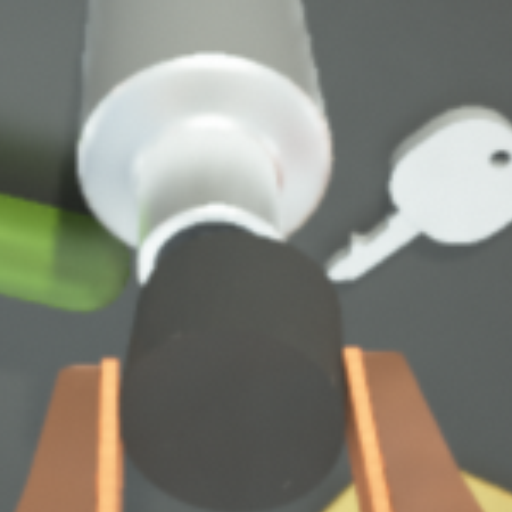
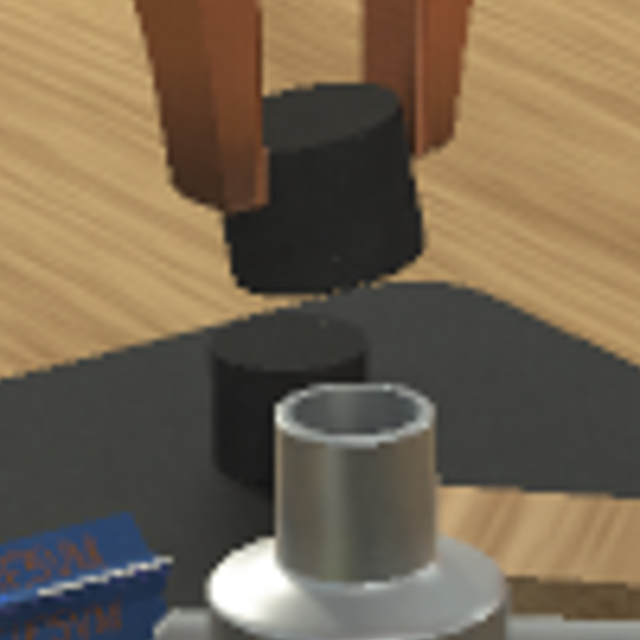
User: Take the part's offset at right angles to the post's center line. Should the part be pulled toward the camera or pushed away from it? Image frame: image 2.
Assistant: pulled
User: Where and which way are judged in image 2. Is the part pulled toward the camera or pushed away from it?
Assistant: pushed
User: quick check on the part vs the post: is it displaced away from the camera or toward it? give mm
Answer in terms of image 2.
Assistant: away from the camera, 6 mm
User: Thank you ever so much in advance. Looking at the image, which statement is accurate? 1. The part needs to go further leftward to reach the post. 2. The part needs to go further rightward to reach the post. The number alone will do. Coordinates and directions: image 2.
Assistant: 2
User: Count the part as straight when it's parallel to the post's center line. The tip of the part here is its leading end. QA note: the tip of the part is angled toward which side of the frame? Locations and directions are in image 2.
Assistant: Right
